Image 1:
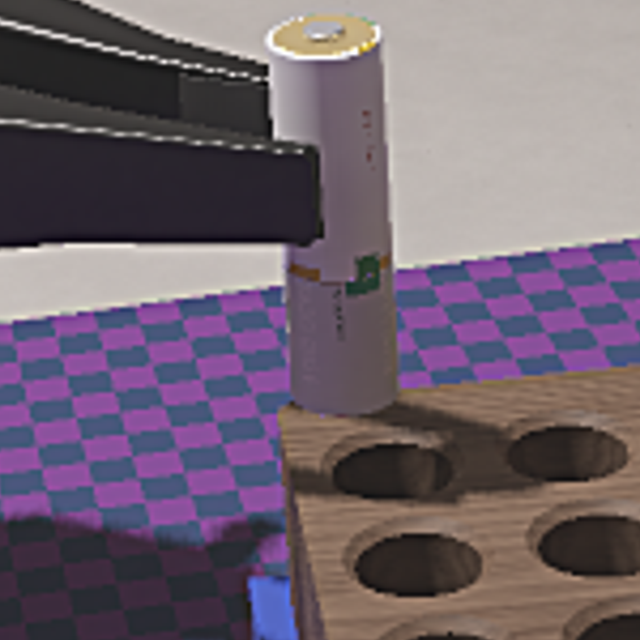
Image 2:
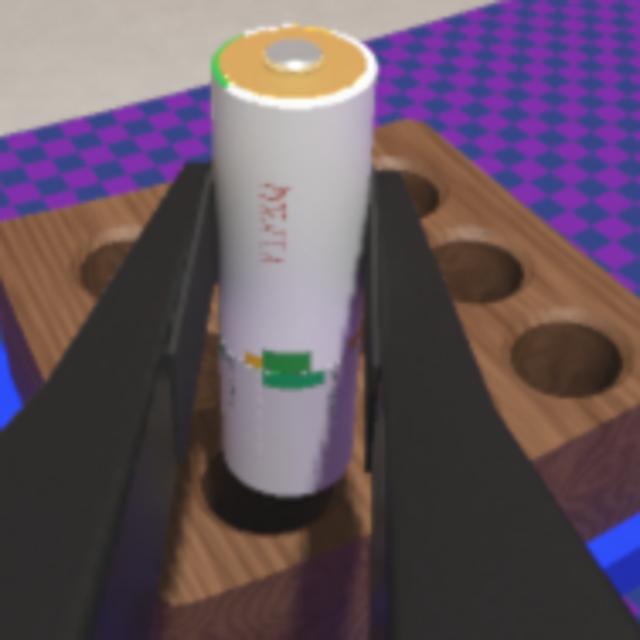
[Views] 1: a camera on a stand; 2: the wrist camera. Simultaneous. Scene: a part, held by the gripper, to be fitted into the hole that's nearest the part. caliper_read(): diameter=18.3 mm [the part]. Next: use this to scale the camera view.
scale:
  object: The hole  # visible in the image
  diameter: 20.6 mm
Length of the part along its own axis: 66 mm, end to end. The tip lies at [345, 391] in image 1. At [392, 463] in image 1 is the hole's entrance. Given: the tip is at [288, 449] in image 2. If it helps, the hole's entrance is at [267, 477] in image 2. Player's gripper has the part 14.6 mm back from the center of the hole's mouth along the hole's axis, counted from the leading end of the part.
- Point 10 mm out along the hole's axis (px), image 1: [389, 411]
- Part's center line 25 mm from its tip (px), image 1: [337, 258]
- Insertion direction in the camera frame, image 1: [0.09, 0.91, 0.40]
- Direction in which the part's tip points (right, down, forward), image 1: [0.09, 0.91, 0.40]
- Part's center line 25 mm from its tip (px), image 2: [289, 326]
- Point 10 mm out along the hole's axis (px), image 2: [266, 437]
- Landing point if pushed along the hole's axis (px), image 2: [287, 508]
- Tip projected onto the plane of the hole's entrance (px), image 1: [350, 467]
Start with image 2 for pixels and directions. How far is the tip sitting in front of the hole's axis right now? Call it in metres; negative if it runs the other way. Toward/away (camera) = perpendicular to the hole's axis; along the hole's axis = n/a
0.0064
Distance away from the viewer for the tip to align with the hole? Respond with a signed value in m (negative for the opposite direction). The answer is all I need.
0.0064
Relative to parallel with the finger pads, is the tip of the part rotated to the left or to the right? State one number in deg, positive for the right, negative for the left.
0.0
